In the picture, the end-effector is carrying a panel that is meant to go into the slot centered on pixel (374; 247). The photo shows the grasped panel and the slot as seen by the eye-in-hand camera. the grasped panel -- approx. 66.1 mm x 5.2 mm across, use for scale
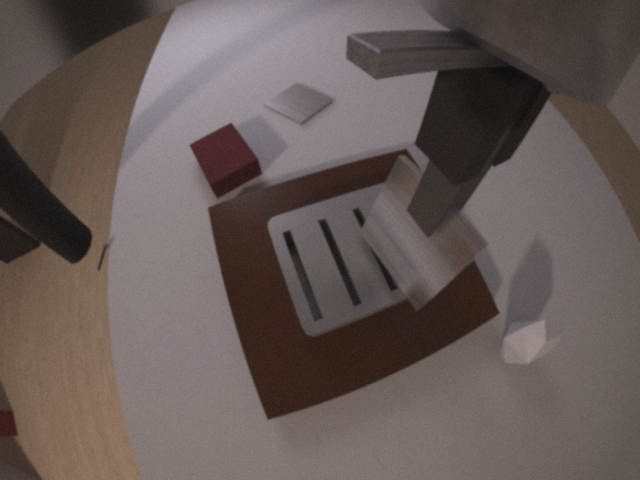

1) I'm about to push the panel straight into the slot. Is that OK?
Not yet. Swing the panel's top 13° to the left and 16° toward the bottom of the picture, pivoting on its leading end. Turn it 7° clockwise, as seen from its top. Shift the panel 6.8 mm to the left and 19.3 mm toward the top of the picture. Then guide it straight in.

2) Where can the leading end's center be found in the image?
(389, 268)

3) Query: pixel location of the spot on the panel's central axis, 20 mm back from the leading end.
(403, 250)

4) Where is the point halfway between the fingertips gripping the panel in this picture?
(428, 218)

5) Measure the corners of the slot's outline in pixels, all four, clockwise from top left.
(352, 209), (359, 207), (398, 288), (390, 291)

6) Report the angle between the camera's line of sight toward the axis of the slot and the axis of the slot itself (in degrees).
25

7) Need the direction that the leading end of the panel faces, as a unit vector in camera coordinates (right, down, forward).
[-0.23, 0.62, 0.75]

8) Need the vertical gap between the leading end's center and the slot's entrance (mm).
10.0

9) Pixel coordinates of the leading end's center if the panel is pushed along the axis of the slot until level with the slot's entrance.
(386, 273)

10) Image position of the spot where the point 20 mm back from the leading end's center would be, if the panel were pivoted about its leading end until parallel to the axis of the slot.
(398, 257)

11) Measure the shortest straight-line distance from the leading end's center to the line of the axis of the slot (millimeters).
20.5
